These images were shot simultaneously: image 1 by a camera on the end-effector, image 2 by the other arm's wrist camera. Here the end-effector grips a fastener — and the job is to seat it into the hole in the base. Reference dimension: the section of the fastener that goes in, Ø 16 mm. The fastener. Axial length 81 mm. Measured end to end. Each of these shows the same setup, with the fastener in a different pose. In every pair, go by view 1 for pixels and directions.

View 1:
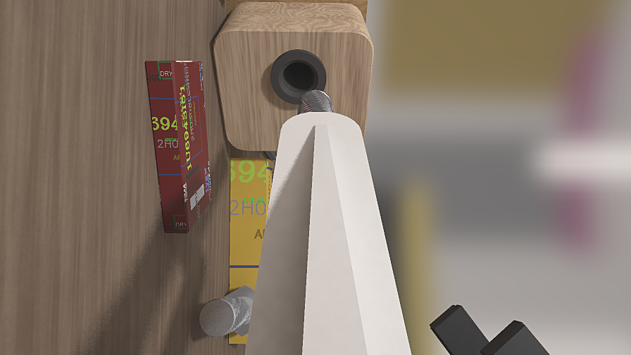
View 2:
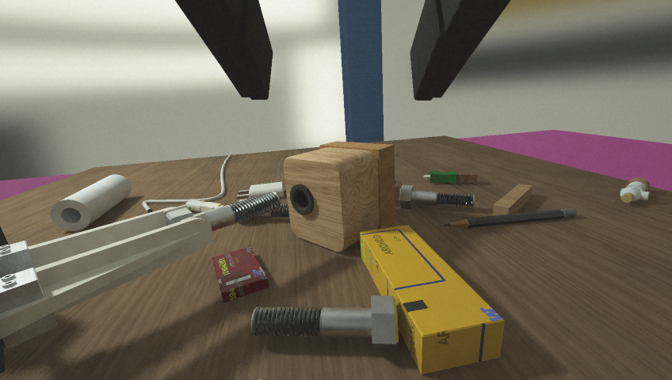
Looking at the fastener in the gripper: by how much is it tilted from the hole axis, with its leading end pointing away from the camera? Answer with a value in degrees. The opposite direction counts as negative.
7
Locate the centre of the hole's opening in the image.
(298, 79)
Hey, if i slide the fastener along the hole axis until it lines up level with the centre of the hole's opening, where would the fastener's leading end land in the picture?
(314, 81)

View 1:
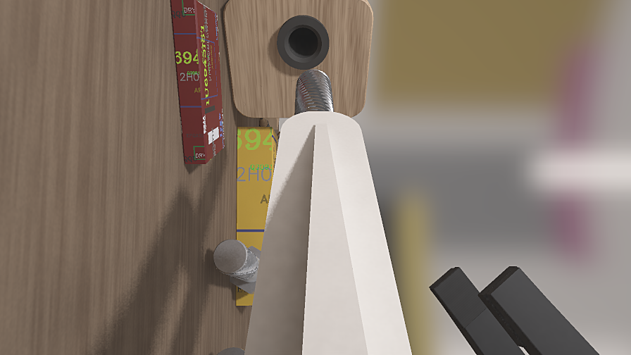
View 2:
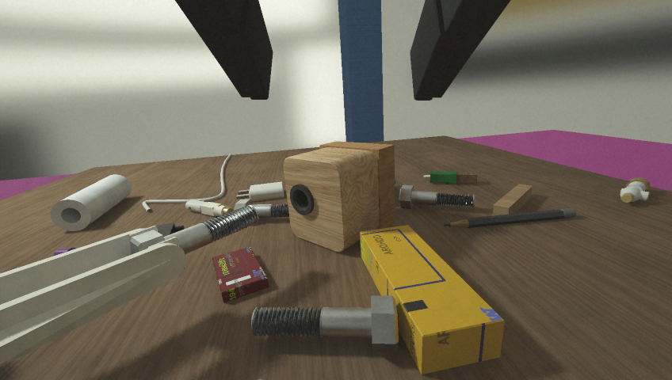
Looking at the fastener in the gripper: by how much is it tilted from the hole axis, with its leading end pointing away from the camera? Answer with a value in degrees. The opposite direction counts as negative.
-2
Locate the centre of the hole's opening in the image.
(303, 44)
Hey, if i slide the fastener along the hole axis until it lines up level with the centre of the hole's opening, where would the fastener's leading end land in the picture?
(312, 48)
